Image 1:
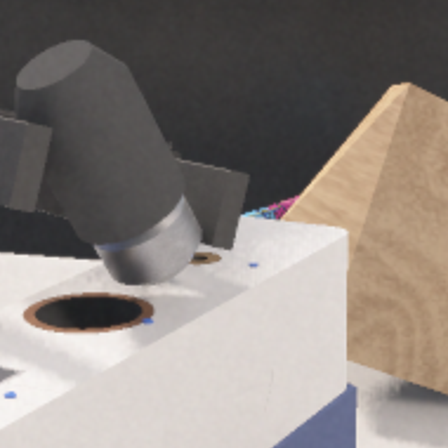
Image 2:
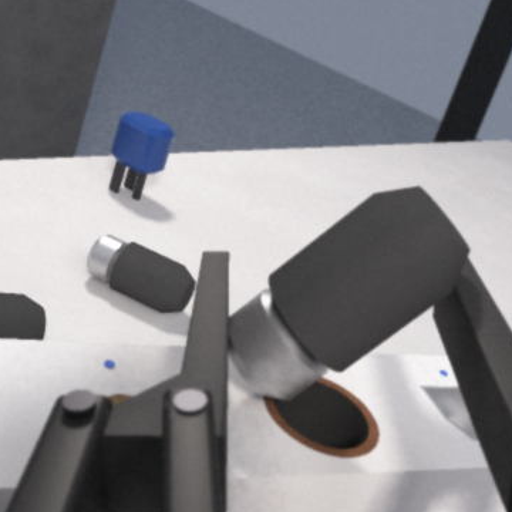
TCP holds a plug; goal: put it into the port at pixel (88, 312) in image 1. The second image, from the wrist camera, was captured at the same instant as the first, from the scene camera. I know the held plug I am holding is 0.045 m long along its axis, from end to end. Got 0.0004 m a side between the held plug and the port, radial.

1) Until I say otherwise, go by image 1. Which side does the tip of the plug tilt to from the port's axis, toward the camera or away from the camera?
Away

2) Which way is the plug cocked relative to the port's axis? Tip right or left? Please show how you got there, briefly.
Tip at (160, 262)
30 mm back along its center line: (92, 135)
If it were straight, that would be at (156, 102)
The difference has a component of 66.0 px left
At about 5.61 px/mm, that's 66.0 / 5.61 = 11.8 mm
Its back end leans asin(11.8 / 30) = 23° that way, so its tip points right
Answer: Right

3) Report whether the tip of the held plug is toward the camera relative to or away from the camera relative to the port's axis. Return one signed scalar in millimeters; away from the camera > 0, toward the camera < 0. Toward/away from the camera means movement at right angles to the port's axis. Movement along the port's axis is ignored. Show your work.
Image 1: tip at (160, 262), port at (88, 312)
Image 2: tip at (249, 365), port at (321, 412)
Let g be the gap along the axis, d the offset away from image 1's camera, and s the offset to the right in image 1
s ≈ 13.6 mm
In image 1 it looks 8.8 mm out along the axis: 0.95 g + 0.31 d - 0.01 s = 8.8
In image 2 it looks 1.6 mm out along the axis: 0.84 g - 0.53 d + 0.13 s = 1.6
Solving: g = 6.1 mm, d = 10.0 mm
Answer: +10.0
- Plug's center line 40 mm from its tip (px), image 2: (420, 236)
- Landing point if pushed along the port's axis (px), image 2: (238, 391)
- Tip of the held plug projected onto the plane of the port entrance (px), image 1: (161, 293)

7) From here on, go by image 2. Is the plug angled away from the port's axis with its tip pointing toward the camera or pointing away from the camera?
Toward
